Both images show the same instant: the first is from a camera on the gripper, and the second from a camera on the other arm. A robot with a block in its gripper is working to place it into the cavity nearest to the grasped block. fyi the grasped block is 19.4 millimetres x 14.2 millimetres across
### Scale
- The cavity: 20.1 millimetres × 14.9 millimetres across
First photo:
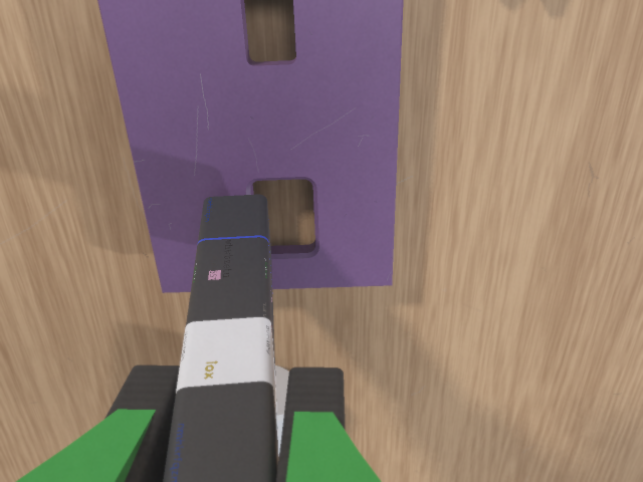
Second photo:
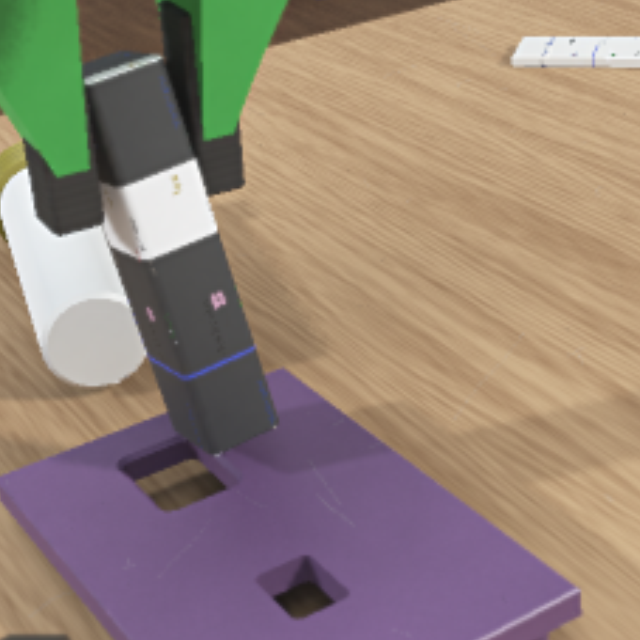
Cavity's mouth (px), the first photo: (283,219)
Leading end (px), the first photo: (238,229)
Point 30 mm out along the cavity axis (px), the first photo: (274,288)
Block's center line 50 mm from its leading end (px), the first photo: (230,422)
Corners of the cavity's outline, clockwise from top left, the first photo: (249,182), (312,180), (316,254), (257,256)
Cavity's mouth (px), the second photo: (179,470)
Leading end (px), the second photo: (226,426)
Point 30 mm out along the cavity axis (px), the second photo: (152,323)
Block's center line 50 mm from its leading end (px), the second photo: (137,165)
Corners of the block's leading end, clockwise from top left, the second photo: (171,429), (238,397), (283,424), (213,458)
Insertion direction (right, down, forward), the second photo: [0.06, 0.86, 0.51]
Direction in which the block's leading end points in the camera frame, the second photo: [0.24, 0.88, 0.41]
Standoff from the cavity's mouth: 5.3 mm
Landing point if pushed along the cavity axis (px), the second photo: (230,451)
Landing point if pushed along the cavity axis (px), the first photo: (241,219)
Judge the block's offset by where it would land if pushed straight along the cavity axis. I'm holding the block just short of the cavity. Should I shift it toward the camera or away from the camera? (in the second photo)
I should shift it toward the camera.
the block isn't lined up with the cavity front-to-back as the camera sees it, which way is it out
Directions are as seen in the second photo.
back, away from the camera
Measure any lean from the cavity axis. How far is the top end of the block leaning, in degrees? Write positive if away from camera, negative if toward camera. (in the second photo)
+8°
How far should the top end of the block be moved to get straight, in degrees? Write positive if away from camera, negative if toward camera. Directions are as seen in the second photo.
-8°
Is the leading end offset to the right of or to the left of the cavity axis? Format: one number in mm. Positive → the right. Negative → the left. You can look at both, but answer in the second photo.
9.6
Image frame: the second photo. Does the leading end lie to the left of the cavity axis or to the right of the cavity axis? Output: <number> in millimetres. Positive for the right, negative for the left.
9.6
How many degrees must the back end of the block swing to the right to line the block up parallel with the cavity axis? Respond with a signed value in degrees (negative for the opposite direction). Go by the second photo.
9
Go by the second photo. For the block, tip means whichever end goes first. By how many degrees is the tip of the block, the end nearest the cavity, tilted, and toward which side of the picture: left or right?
9° to the right
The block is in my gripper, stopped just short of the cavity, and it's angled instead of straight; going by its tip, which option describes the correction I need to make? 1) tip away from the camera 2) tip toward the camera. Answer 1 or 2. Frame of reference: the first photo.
1
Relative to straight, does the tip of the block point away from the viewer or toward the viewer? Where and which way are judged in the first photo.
toward
